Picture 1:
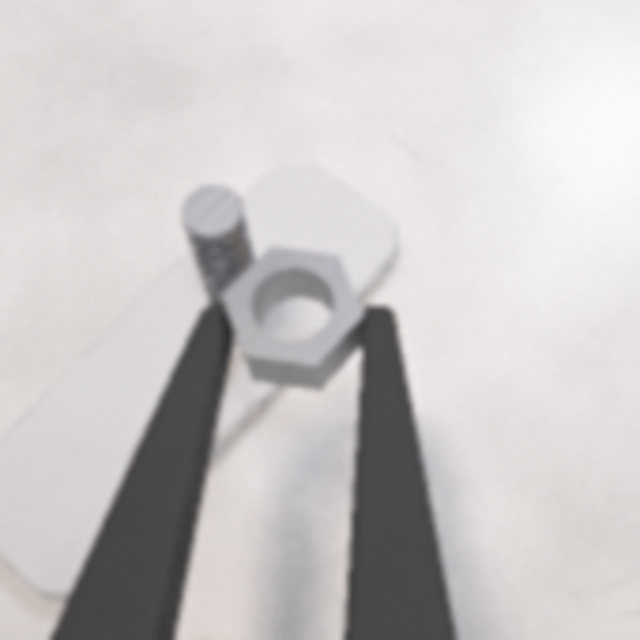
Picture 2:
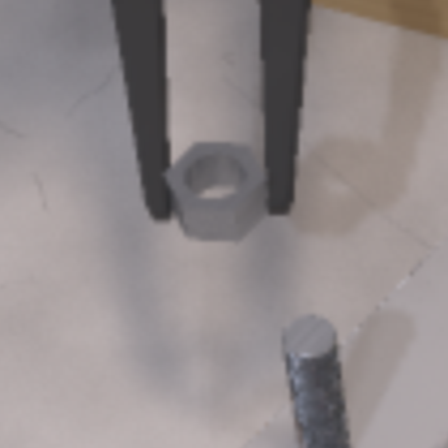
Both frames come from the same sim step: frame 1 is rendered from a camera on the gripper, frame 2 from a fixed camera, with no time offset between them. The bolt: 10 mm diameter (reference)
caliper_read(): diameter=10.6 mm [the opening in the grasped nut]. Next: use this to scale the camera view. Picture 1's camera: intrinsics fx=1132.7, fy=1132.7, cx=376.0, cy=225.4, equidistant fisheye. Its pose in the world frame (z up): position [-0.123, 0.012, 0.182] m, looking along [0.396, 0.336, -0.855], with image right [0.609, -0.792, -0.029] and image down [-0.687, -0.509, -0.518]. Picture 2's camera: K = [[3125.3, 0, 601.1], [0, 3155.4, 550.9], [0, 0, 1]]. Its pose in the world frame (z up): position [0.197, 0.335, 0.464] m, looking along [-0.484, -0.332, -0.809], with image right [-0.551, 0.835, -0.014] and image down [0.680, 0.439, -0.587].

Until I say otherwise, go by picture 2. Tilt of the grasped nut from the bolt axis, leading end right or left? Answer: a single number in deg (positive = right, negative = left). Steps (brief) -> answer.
Leading end at (220, 208)
10 mm back along its center line: (214, 170)
If it were straight, that would be at (214, 170)
The difference has a component of 0.0 px right
At about 5.67 px/mm, that's 0.0 / 5.67 = 0.0 mm
Its back end leans asin(0.0 / 10) = 0° that way
So: 0

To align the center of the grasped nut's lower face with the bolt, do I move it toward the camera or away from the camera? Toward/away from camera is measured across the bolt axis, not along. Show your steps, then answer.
Picture 2: leading end at (220, 208), bolt at (309, 334)
Picture 1: leading end at (298, 333), bolt at (210, 208)
Let g be the gap along the axis, d the offset away from picture 2's camera, and s the offset to the right in picture 2
s ≈ -12.2 mm
In picture 2 it looks 24.4 mm out along the axis: 0.65 g + 0.76 d + 0.01 s = 24.4
In picture 1 it looks -19.2 mm out along the axis: 0.55 g - 0.82 d + 0.17 s = -19.2
Solving: g = 7.5 mm, d = 25.9 mm
So: Toward
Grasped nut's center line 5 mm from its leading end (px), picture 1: (294, 316)
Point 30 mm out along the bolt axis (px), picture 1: (176, 86)
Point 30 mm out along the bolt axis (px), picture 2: (293, 220)
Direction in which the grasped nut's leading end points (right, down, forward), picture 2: [0.01, 0.59, 0.81]
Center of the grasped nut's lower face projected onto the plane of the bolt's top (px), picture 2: (224, 235)
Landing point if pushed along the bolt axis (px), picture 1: (303, 355)

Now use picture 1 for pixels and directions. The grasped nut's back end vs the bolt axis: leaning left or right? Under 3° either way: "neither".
neither
